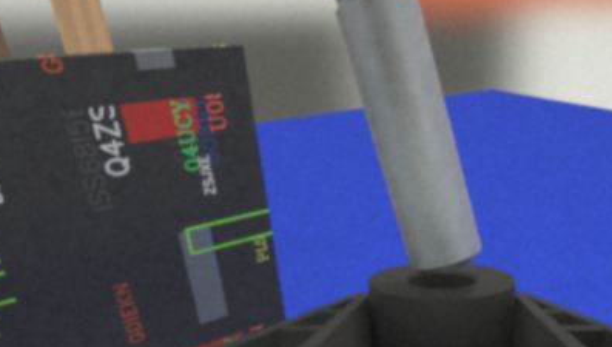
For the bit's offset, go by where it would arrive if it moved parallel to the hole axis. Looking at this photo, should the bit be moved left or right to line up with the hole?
It should be moved left.
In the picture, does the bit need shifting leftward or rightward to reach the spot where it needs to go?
It needs shifting leftward.
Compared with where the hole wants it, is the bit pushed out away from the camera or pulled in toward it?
Pulled in
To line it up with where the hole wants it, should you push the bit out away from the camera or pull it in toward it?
Push out
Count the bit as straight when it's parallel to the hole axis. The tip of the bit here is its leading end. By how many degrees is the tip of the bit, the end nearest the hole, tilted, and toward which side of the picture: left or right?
15.3° to the right
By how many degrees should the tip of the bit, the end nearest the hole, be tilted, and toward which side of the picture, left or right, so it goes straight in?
15.3° to the left
